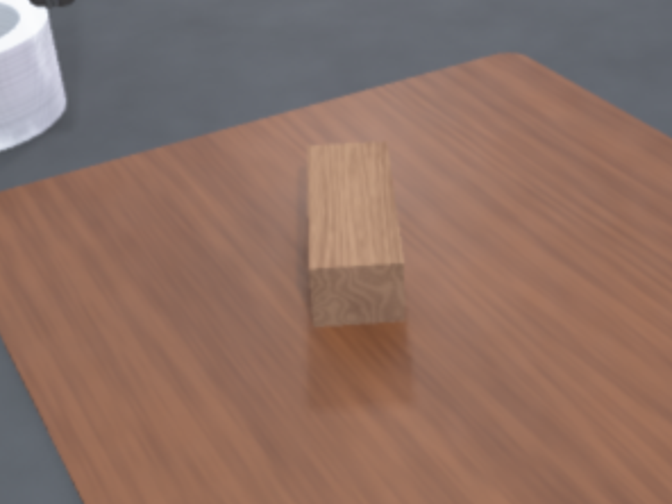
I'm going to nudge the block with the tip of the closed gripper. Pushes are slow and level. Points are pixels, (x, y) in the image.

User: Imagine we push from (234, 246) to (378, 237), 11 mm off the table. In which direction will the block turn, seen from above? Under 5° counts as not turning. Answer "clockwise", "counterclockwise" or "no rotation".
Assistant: counterclockwise
